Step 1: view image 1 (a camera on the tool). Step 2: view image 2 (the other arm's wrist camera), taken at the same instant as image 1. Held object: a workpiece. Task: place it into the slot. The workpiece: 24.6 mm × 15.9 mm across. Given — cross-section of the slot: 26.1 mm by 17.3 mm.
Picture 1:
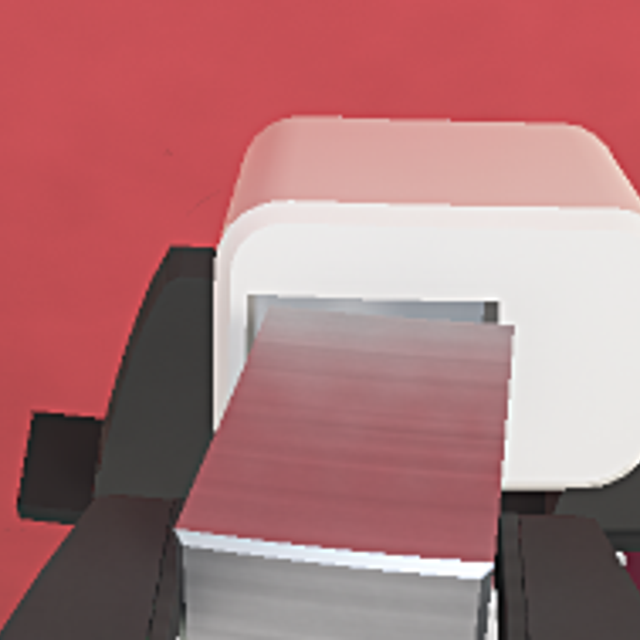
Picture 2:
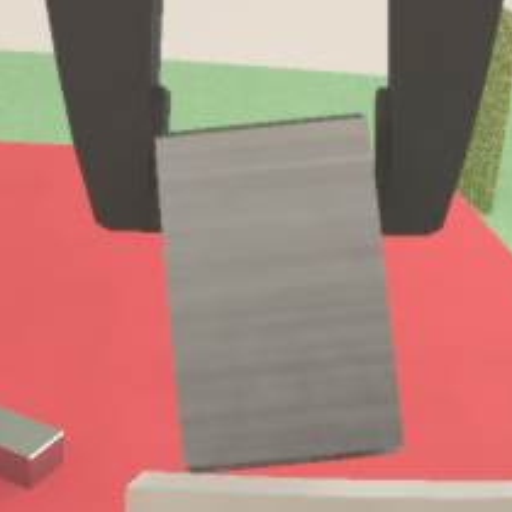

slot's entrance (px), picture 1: (370, 374)
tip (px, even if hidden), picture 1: (389, 377)
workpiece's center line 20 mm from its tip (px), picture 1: (362, 491)
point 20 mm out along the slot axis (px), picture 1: (371, 464)
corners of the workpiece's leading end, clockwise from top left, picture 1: (279, 309), (505, 327), (496, 441), (279, 422)
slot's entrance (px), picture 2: (278, 479)
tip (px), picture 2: (295, 459)
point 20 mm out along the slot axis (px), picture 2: (284, 313)
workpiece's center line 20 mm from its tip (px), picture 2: (278, 292)
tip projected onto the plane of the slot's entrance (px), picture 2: (295, 480)
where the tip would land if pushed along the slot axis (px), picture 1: (388, 367)
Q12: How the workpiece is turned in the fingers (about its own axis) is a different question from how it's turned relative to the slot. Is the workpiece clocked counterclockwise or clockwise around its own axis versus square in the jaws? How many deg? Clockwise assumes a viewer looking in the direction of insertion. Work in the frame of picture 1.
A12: 1 degree counterclockwise
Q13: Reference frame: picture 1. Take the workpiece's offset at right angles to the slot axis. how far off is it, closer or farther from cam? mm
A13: closer, 0.7 mm
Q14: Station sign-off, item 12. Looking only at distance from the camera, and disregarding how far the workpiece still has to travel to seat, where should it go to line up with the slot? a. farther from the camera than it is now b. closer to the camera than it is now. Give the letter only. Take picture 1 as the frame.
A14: a
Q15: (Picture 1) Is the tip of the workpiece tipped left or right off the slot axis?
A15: right
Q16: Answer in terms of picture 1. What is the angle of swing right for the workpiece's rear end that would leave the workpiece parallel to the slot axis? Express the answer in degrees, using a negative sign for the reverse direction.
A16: 8
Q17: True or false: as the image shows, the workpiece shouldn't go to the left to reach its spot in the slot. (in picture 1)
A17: False
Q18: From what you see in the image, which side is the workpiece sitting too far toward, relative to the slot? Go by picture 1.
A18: The right
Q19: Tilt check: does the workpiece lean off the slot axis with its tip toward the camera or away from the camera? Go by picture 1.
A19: toward
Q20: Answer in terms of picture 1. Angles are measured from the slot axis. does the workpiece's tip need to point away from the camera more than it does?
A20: yes
